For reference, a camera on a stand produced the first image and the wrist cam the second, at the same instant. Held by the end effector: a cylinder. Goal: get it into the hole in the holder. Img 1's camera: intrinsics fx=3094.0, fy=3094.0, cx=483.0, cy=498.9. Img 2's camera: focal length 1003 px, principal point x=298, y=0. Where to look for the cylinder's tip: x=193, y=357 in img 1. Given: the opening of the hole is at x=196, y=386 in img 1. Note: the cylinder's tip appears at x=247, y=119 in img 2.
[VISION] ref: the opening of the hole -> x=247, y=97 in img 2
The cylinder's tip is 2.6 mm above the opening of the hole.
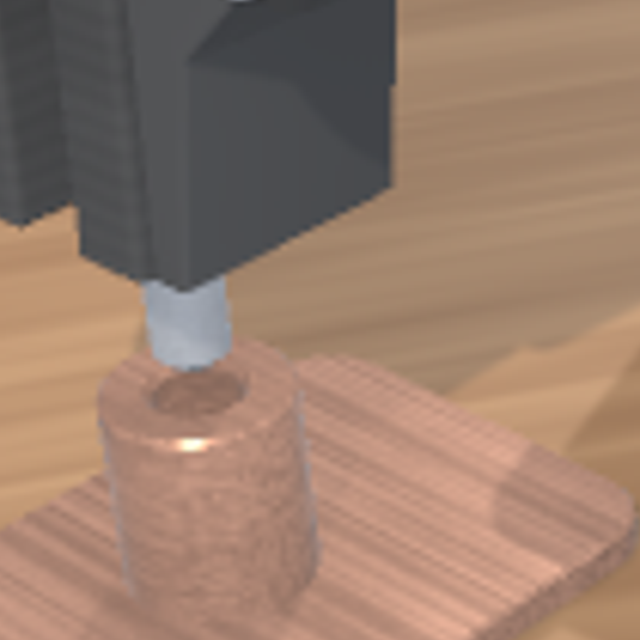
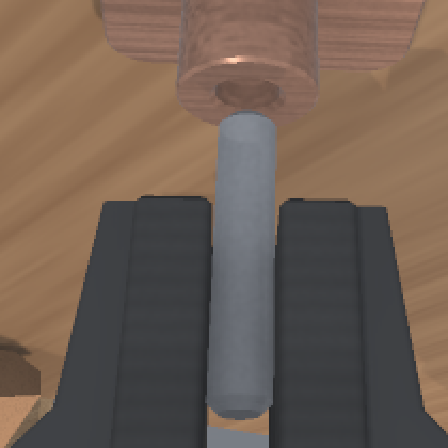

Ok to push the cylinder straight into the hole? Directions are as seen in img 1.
Yes. It's lined up and straight, so guide it straight in.
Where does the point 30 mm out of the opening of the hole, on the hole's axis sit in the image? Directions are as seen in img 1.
x=144, y=28
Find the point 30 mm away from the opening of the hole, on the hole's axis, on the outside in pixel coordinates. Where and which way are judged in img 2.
x=239, y=386
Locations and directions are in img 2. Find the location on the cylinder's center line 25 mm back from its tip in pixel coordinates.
x=240, y=359
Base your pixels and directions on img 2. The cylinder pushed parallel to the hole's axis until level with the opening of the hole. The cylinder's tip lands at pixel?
x=248, y=97
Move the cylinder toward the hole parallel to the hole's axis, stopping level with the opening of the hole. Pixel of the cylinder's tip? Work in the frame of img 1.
x=198, y=386
